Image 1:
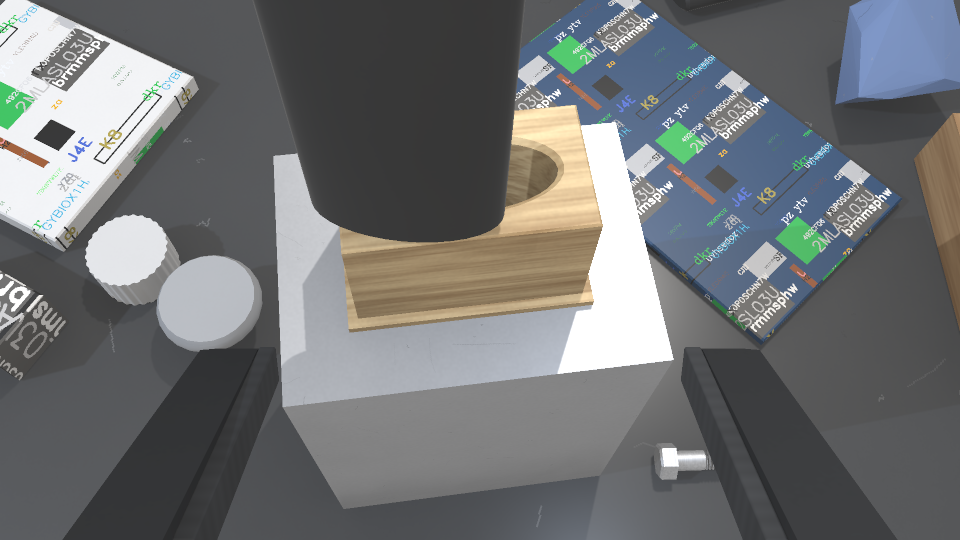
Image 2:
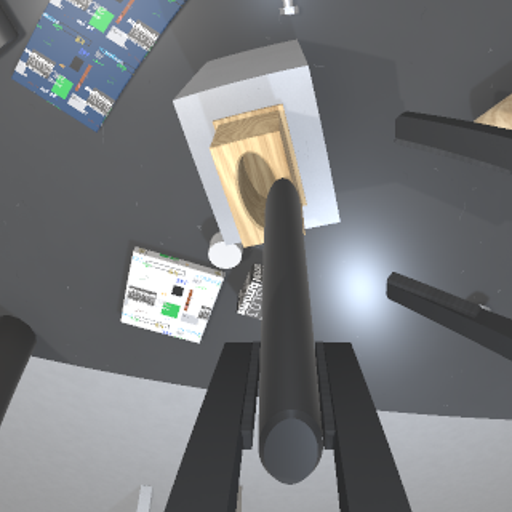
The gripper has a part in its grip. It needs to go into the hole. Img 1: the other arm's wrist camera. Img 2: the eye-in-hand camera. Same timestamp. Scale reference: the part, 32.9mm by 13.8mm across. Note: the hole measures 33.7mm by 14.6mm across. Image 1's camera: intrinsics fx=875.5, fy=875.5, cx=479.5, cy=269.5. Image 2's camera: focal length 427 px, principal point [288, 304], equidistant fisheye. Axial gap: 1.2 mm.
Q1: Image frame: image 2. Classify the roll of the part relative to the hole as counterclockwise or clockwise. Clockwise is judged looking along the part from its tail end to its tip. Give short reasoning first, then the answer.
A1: Across its tip, its midline runs from [268, 215] to [297, 214]
Matched to the hole, that would run from [268, 218] to [297, 212]
So it's rolled about 13° clockwise
=> Clockwise
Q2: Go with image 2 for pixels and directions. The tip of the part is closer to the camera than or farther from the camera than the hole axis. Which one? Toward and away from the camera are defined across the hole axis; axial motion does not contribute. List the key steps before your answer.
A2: Image 2: tip at [283, 215], hole at [259, 193]
Image 1: tip at [408, 209], hole at [464, 174]
Let g be the gap along the axis, d the offset away from image 2's camera, and s the offset to the right in image 2
s ≈ 8.9 mm
In image 2 it looks 7.6 mm out along the axis: 0.45 g + 0.89 d - 0.05 s = 7.6
In image 1 it looks -9.5 mm across the axis (right is positive): -0.99 d - 0.12 s = -9.5
Solving: g = 1.0 mm, d = 8.5 mm
=> Farther
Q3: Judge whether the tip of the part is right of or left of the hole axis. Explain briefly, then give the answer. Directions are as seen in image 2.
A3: Tip at [283, 215], hole at [259, 193]
Gap along the axis ≈ 1.2 mm
Pushed straight in, it lands at [283, 213]
Its miss has a component of 23.4 px right
Scale that way ≈ 2.63 px/mm
Offset = 23.4 / 2.63 = 8.9 mm
=> Right
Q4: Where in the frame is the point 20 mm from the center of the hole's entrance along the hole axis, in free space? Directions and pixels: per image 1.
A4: [465, 105]
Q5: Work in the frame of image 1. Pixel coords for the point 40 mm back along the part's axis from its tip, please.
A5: [392, 53]
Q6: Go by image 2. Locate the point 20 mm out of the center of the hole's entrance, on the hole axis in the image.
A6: [258, 220]
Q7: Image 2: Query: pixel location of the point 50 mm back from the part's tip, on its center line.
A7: [285, 301]
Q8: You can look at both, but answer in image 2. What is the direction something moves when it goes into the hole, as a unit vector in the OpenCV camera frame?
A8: [-0.02, -0.67, 0.75]
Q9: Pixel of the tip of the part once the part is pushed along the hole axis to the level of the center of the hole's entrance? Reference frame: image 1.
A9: [408, 212]
